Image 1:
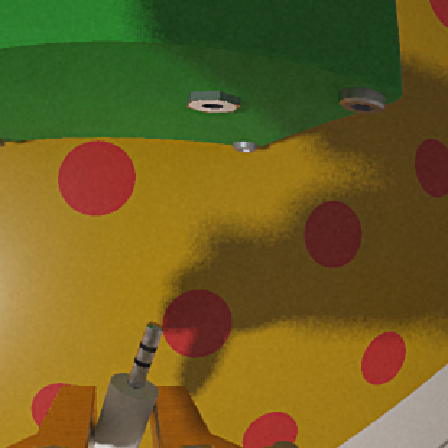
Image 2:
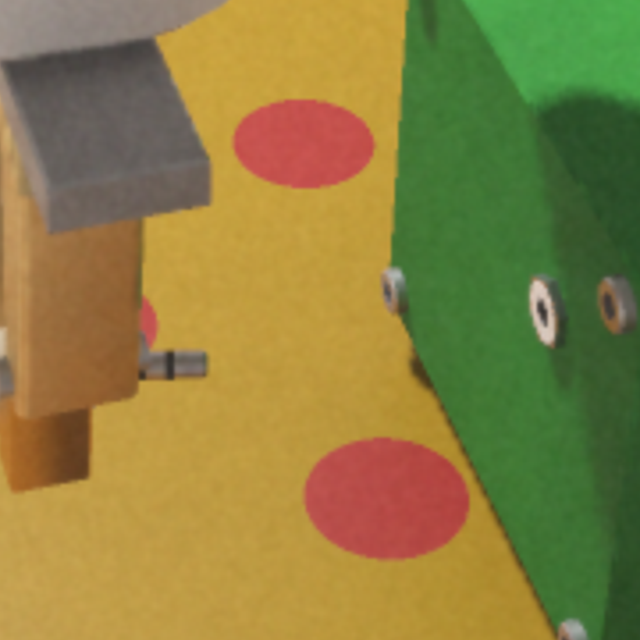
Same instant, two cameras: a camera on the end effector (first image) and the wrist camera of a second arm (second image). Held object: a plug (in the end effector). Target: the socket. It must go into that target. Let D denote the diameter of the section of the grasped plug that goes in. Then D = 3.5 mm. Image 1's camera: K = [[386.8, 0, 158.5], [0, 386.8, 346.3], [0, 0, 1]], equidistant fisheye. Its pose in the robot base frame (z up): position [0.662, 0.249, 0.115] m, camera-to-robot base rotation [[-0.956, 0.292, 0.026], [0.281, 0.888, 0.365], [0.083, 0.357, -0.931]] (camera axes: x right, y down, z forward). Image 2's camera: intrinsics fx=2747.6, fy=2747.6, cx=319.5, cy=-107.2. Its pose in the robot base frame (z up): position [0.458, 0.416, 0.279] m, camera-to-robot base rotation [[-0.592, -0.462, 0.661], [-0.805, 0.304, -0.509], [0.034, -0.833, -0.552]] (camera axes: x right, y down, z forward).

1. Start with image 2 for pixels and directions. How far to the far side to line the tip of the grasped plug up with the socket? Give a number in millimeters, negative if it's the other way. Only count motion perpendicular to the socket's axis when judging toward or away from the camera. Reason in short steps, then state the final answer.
Image 2: tip at [208, 364], socket at [542, 312]
Image 1: tip at [155, 324], socket at [212, 106]
Let g be the gap along the axis, d the offset away from image 2's camera, and s the offset downward in image 2
s ≈ -1.6 mm
In image 2 it looks 41.6 mm out along the axis: 0.95 g + 0.32 d = 41.6
In image 1 it looks -8.7 mm across the axis (right is positive): -0.84 d + 0.54 s = -8.7
Solving: g = 40.6 mm, d = 9.3 mm
Answer: -9.3
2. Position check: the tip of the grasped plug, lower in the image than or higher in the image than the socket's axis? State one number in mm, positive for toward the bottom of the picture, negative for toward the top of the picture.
-1.6
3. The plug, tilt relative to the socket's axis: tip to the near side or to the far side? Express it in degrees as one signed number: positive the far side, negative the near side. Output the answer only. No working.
-13
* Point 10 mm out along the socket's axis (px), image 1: [210, 161]
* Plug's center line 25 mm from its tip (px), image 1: [120, 427]
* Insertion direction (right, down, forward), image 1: [0.04, -0.93, -0.35]
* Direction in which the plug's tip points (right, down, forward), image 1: [0.31, -0.89, -0.34]
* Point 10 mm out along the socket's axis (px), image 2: [467, 326]
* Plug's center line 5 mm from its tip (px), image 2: [167, 365]
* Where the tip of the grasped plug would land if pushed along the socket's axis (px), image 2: [517, 304]
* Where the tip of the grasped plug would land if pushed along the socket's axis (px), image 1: [164, 109]
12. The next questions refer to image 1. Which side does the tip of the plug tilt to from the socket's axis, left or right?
Right
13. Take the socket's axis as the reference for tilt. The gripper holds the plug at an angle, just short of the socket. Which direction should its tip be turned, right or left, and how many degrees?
Left, 16 degrees
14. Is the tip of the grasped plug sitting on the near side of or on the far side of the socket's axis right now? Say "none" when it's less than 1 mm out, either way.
Far side
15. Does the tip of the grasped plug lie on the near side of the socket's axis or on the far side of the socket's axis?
Far side
